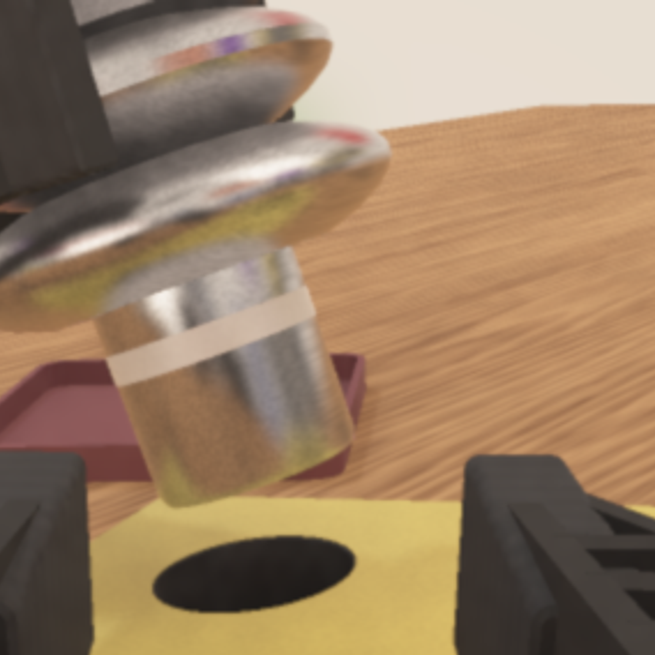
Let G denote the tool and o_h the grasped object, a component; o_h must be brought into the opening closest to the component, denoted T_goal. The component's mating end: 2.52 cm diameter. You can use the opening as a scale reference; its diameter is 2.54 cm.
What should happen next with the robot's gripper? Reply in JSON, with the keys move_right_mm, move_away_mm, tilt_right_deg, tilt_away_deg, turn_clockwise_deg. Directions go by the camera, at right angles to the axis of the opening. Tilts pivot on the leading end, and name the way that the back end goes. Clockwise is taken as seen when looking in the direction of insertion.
{"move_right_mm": -2.6, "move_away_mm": 1.9, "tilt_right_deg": 11, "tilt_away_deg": -8, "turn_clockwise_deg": 0}
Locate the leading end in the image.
(259, 471)
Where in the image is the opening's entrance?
(253, 571)
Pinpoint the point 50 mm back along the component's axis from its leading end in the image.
(112, 61)
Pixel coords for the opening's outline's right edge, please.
(352, 556)
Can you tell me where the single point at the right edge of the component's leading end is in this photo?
(352, 438)
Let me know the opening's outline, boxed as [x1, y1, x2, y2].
[155, 536, 353, 612]
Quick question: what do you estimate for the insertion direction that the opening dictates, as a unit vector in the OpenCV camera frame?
[0.14, 0.93, 0.34]
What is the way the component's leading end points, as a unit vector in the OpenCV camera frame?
[0.33, 0.92, 0.20]
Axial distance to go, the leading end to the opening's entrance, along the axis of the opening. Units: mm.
13.5 mm
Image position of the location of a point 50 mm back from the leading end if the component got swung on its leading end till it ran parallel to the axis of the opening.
(195, 33)
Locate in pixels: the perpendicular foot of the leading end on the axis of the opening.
(238, 470)
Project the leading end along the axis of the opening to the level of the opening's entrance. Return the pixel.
(275, 573)
